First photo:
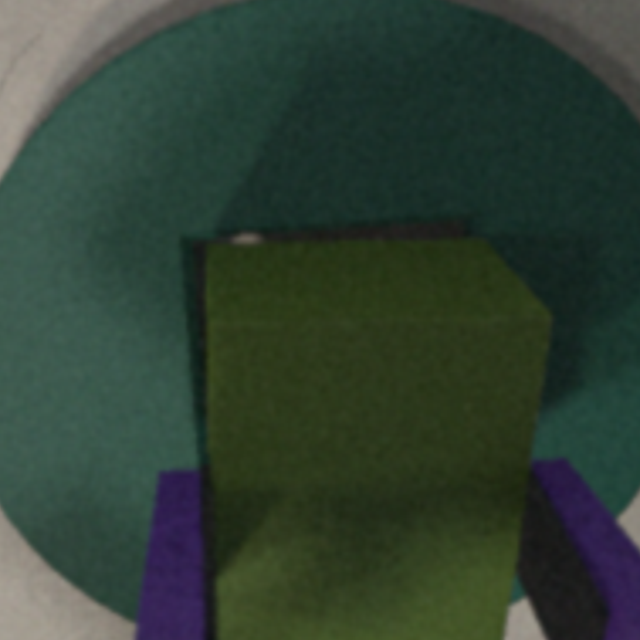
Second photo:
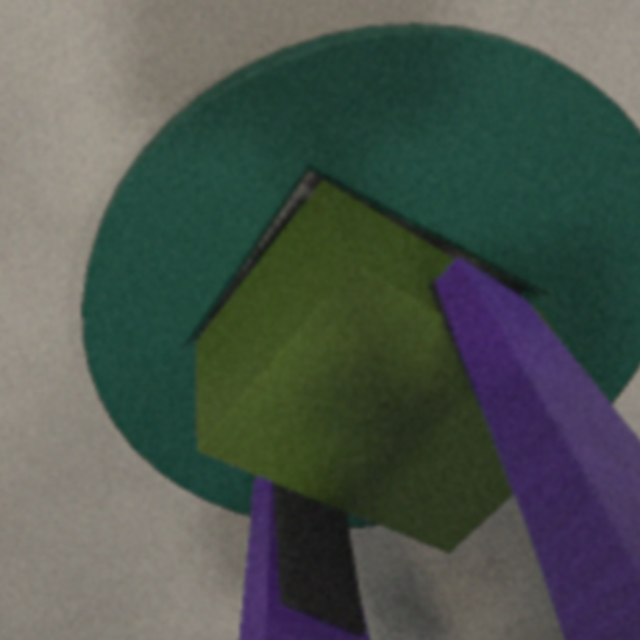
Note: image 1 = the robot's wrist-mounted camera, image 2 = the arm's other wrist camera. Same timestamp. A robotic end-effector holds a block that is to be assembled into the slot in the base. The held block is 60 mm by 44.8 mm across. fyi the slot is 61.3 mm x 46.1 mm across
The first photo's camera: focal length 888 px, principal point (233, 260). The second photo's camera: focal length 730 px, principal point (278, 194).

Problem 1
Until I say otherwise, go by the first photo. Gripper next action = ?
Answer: Roll the block 3° counterclockwise, as seen from its tail end. Then guide it straight in.
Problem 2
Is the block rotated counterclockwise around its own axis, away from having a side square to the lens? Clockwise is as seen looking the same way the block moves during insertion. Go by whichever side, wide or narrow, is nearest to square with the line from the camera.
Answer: no
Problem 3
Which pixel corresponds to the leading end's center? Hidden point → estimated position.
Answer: (337, 402)
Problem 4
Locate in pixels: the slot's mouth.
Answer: (336, 398)
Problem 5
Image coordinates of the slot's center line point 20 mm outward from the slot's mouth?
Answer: (357, 465)
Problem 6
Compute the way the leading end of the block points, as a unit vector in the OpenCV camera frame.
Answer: [-0.05, -0.37, 0.93]
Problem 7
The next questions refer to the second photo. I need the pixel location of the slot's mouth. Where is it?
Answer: (370, 322)
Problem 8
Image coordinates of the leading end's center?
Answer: (371, 326)
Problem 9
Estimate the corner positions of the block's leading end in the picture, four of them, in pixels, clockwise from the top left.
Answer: (322, 179), (540, 311), (409, 443), (195, 342)
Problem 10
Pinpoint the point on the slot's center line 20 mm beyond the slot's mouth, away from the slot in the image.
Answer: (393, 387)
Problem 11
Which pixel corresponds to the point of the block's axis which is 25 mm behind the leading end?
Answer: (401, 411)
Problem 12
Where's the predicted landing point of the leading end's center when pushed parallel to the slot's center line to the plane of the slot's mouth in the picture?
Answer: (370, 322)
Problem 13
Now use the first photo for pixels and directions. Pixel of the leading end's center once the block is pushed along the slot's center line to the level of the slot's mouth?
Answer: (336, 398)
